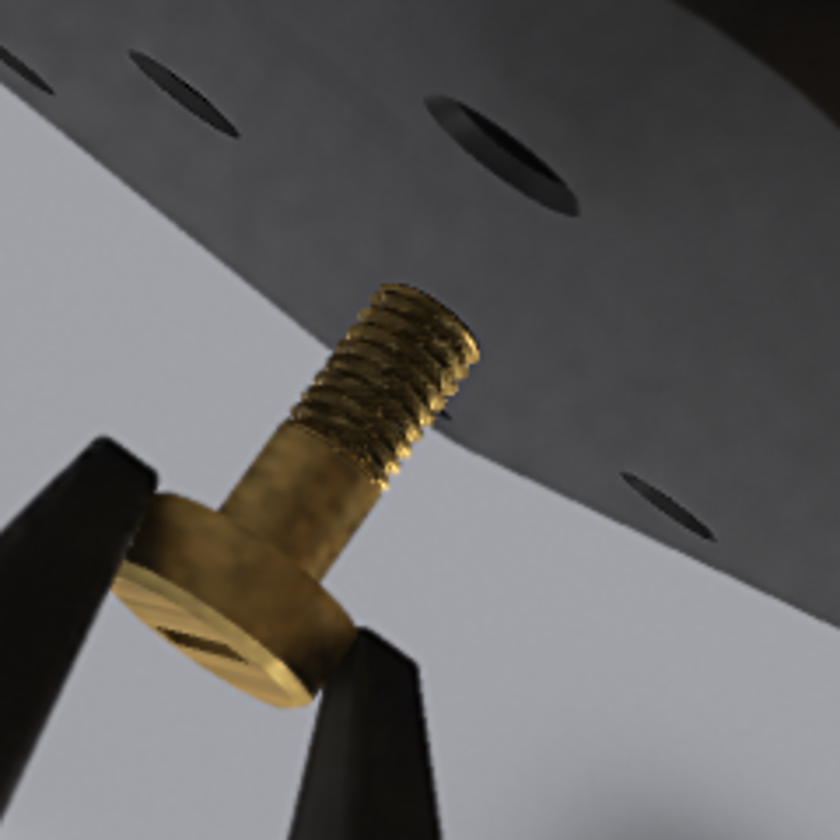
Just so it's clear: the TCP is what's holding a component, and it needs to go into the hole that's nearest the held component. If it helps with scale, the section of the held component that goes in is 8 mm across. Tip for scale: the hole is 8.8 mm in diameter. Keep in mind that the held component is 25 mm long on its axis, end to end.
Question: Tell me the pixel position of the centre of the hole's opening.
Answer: (502, 155)

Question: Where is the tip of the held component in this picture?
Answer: (430, 320)

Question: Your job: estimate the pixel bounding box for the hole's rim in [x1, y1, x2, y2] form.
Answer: [441, 106, 563, 203]

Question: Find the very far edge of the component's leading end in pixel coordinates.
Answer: (418, 335)

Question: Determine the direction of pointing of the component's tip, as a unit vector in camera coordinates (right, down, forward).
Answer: [0.54, -0.79, 0.28]

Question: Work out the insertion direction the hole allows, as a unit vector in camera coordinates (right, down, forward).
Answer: [0.59, -0.80, 0.07]

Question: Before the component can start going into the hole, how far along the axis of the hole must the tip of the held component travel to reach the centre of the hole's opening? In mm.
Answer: 8.4 mm

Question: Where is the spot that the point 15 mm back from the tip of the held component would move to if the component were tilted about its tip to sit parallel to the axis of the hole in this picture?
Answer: (290, 509)

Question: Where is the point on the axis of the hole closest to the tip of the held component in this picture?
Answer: (416, 270)

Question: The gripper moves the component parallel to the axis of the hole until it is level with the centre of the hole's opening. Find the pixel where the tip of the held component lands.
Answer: (508, 215)

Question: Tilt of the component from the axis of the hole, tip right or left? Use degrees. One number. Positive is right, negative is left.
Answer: -1

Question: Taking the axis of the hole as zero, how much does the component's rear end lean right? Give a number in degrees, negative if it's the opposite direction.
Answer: 1

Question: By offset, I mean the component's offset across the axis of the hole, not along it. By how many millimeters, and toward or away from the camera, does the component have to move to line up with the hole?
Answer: 13.5 mm toward the camera.

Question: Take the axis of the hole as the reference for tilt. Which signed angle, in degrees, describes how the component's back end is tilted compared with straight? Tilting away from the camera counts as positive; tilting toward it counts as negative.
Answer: -12°

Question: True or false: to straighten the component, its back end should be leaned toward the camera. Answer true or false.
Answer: false
